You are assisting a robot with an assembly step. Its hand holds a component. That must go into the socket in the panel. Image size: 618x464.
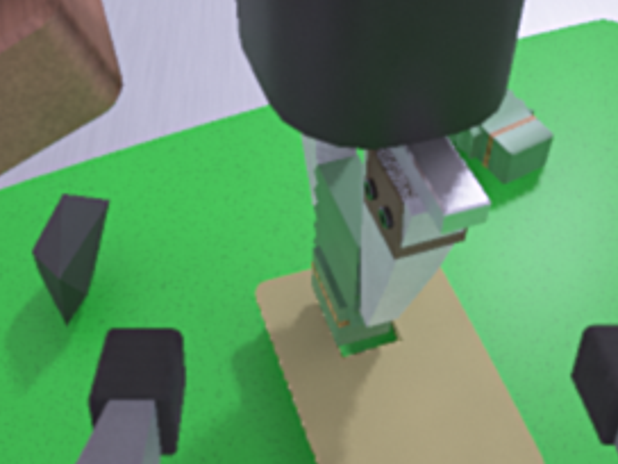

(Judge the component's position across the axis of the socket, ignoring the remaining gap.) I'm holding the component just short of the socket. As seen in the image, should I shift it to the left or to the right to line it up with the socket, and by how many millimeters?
To the right, 2.4 mm
